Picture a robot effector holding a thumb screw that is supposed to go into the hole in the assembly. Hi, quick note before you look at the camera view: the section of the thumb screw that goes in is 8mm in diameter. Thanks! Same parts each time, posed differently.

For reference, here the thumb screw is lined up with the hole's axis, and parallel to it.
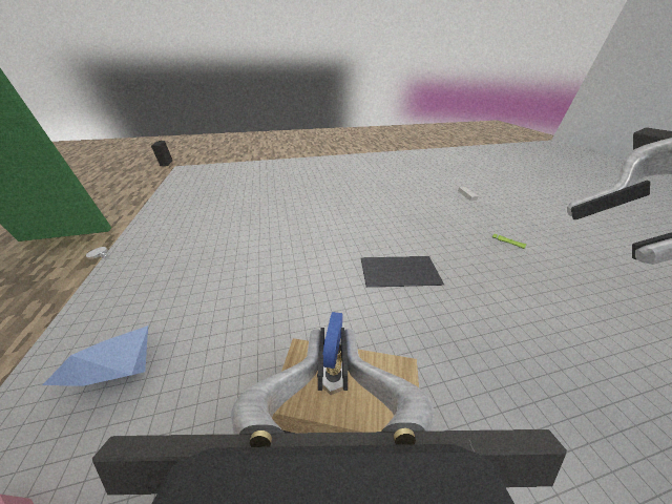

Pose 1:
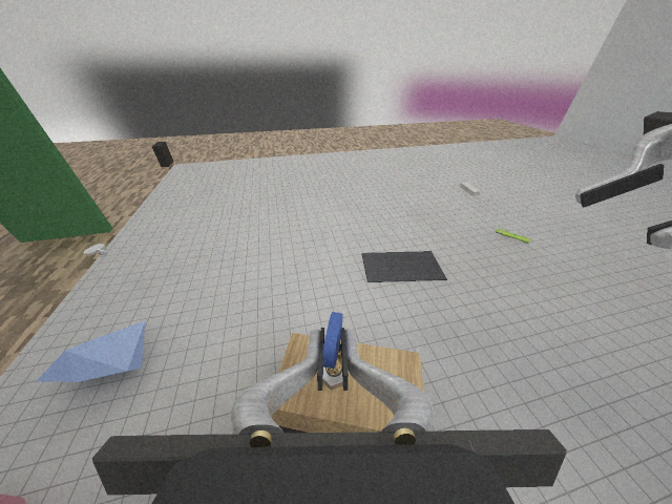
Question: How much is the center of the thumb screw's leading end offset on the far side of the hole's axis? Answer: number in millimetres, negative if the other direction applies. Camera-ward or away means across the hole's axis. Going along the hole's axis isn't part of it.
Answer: 0.0

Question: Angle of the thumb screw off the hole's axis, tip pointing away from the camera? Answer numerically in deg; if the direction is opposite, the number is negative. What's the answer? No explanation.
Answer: 0

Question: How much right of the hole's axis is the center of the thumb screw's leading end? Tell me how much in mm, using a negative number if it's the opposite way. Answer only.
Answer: 0.1
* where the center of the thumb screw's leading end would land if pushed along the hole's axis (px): (334, 368)
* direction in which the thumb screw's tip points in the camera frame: [0.01, 0.78, 0.63]

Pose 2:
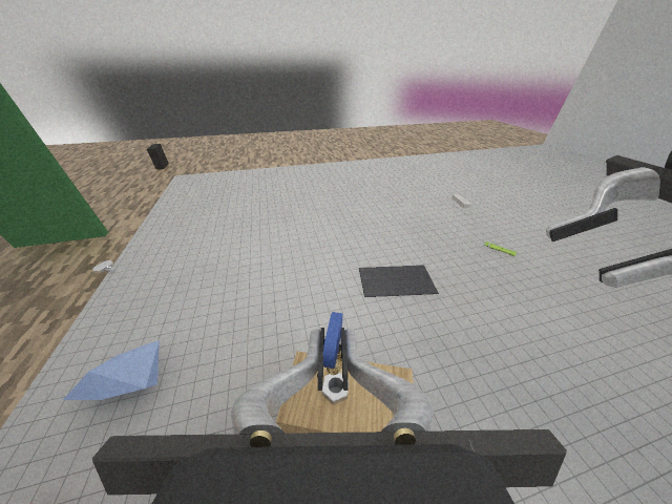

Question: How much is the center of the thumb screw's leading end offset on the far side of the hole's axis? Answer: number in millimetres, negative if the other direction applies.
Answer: -0.8

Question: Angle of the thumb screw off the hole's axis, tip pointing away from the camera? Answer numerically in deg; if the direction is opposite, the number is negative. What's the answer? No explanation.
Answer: 0

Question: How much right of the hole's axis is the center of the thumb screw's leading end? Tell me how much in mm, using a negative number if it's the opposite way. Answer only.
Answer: -1.1
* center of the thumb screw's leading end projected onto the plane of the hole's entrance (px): (333, 386)
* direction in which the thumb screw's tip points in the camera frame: [-0.01, 0.78, 0.63]

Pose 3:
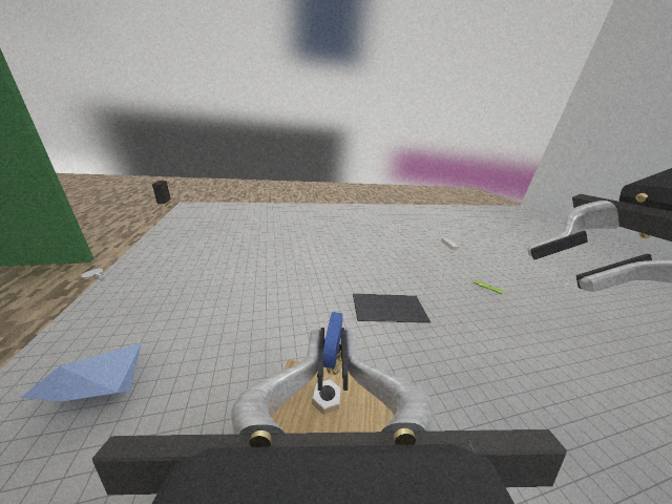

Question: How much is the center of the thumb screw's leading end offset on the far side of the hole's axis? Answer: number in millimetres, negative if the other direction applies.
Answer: 1.1

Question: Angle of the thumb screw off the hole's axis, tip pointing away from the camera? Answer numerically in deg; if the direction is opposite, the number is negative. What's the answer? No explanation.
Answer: 12

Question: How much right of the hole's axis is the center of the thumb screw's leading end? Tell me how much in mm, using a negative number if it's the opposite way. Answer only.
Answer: 1.7
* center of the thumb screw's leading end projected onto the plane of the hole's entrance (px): (330, 391)
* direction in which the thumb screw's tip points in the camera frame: [-0.01, 0.78, 0.63]

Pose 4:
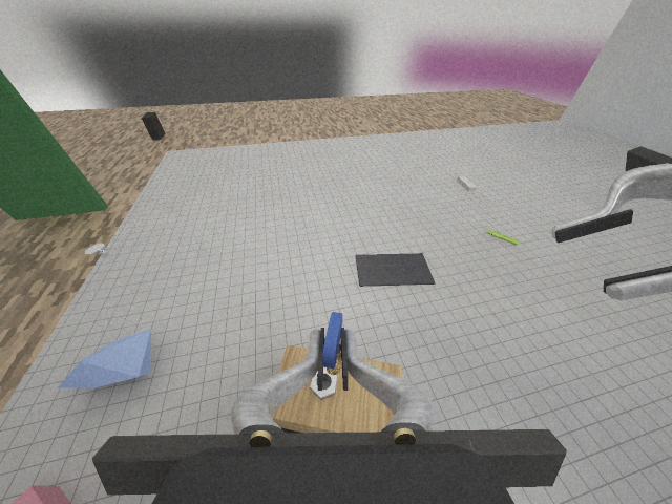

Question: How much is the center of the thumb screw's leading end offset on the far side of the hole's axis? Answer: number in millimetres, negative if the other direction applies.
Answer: -0.4

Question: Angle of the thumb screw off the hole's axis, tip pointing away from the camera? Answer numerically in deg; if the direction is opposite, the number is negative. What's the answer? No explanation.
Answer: -6

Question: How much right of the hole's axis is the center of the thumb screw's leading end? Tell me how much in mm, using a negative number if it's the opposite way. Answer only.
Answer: 5.5
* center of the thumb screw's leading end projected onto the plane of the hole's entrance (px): (333, 381)
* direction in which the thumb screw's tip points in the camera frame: [-0.01, 0.78, 0.63]

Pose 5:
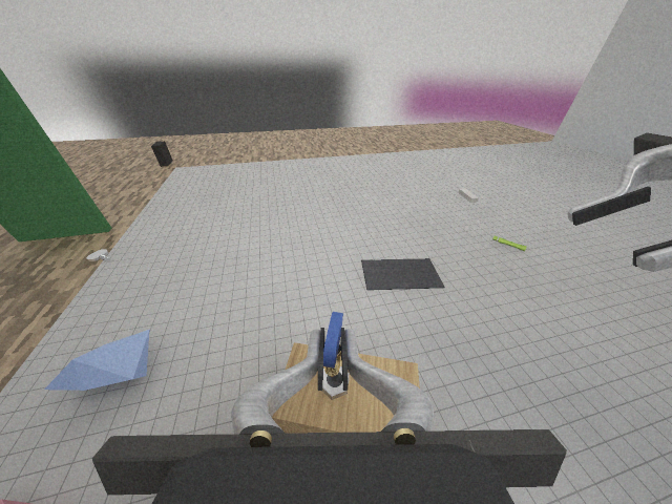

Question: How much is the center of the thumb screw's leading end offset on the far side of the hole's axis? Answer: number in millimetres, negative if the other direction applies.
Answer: 0.9

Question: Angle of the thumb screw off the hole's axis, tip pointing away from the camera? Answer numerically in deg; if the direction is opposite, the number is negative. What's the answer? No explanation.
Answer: -2

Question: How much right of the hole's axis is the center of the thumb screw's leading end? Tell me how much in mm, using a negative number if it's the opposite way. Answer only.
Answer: -1.4
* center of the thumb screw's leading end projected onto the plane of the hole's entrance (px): (332, 376)
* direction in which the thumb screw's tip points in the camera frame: [-0.04, 0.79, 0.61]

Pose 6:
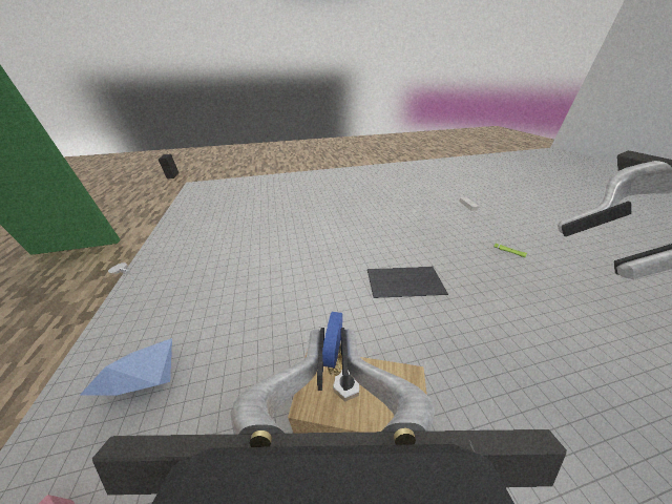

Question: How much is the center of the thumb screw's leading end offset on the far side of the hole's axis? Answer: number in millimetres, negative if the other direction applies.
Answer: -3.3

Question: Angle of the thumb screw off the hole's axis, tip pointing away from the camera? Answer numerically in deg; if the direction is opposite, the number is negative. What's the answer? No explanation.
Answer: 0

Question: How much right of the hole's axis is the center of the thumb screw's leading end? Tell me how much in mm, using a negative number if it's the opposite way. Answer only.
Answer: -6.7
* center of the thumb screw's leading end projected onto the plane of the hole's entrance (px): (335, 387)
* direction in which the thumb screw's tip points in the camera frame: [0.02, 0.79, 0.61]

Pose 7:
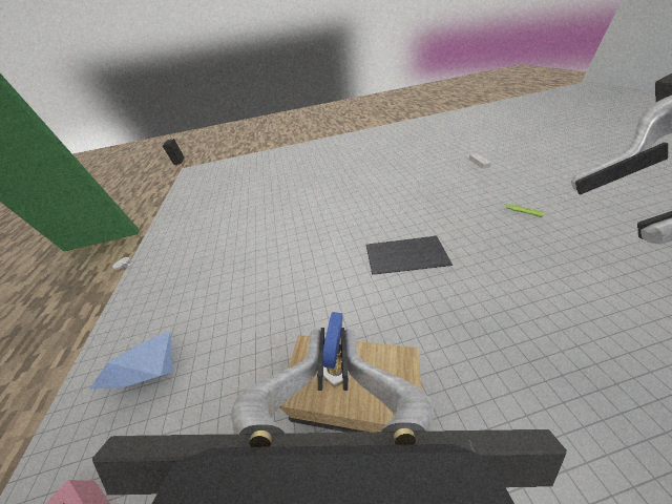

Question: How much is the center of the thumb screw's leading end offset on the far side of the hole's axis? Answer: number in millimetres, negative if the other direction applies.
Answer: -3.8

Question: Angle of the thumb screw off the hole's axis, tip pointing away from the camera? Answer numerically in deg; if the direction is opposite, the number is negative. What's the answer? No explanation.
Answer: -2
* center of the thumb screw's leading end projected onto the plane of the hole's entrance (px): (336, 375)
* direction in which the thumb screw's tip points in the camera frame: [-0.01, 0.78, 0.63]
